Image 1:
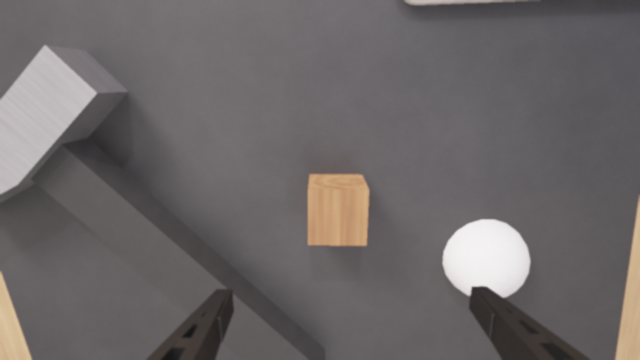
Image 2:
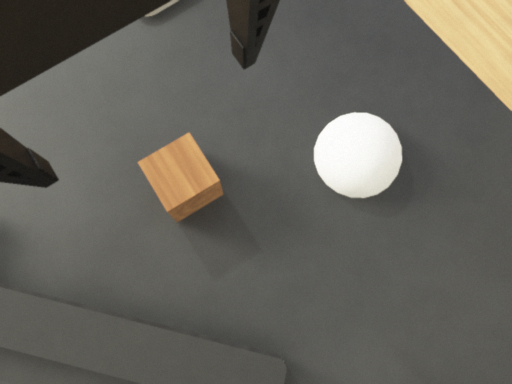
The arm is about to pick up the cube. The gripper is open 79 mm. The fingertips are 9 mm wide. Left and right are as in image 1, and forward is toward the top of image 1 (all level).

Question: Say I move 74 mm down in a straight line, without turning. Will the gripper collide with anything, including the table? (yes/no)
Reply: no
